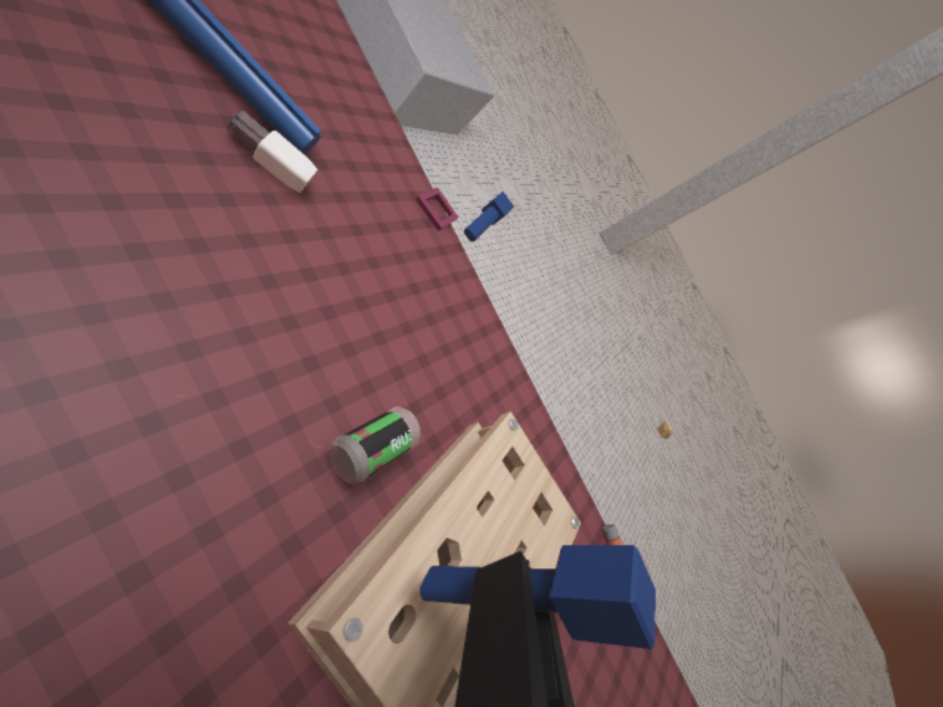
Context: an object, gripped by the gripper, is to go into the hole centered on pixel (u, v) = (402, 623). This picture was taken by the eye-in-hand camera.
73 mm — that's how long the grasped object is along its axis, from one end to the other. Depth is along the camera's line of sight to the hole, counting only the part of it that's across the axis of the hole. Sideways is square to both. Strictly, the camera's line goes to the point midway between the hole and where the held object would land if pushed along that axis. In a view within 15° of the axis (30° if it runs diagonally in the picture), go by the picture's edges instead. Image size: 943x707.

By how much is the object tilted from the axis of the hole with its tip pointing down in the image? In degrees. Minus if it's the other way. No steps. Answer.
0

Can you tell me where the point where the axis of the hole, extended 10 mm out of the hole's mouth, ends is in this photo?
[419, 626]

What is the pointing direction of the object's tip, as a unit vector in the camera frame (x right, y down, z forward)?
[-0.82, 0.24, 0.52]

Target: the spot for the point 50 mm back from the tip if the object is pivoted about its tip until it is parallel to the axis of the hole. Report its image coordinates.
[542, 586]

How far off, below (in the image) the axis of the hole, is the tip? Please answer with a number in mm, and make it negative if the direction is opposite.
-12.9

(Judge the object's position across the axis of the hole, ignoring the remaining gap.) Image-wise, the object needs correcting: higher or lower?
Lower

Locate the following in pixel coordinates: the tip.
[428, 582]

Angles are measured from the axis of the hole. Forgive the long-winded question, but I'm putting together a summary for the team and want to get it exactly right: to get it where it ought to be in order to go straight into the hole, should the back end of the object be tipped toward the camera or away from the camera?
Toward

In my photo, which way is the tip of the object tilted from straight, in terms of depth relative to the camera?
Toward the camera

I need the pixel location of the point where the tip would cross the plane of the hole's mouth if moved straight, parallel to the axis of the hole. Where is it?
[404, 582]

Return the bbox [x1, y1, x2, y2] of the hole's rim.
[388, 604, 415, 643]

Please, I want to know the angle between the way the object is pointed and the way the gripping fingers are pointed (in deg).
68 degrees
